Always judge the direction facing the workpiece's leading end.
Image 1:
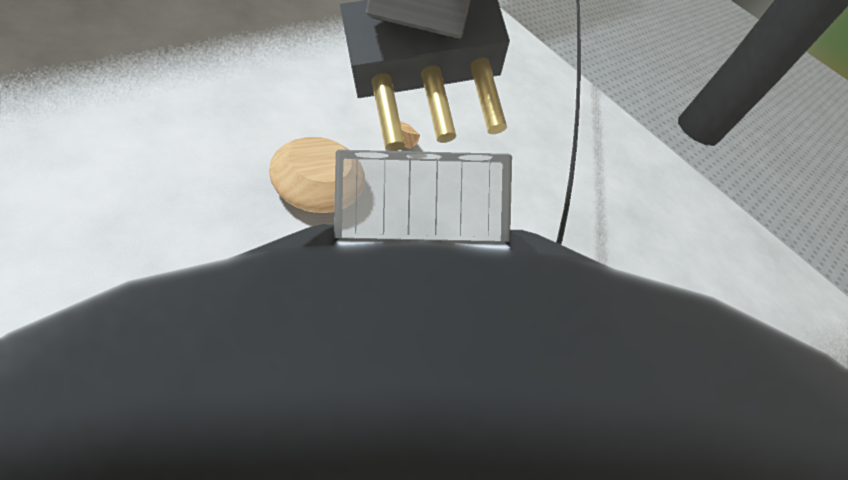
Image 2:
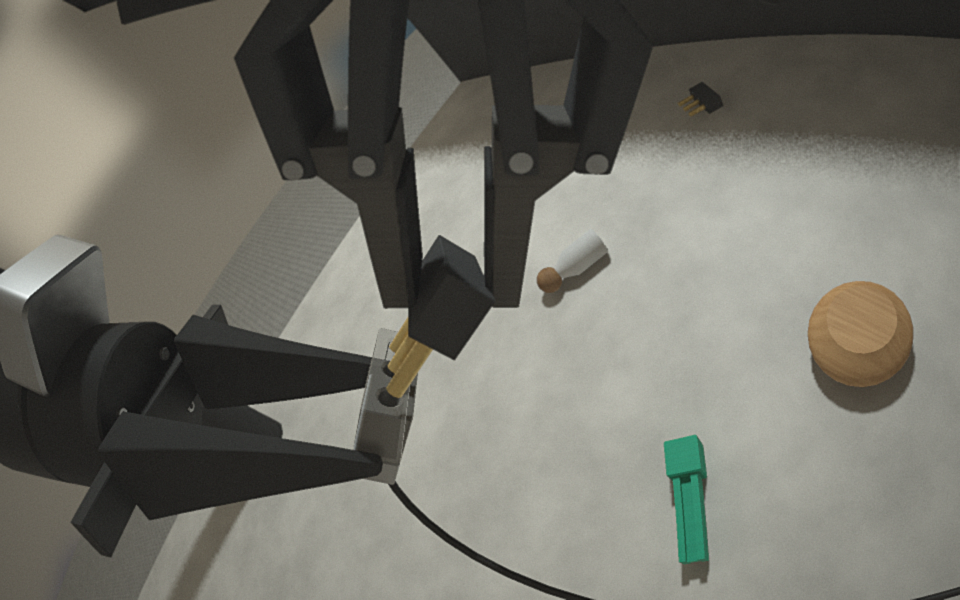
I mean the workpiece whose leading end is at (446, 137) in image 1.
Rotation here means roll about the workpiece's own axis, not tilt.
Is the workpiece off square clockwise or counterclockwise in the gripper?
Clockwise
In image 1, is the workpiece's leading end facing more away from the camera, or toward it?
Toward
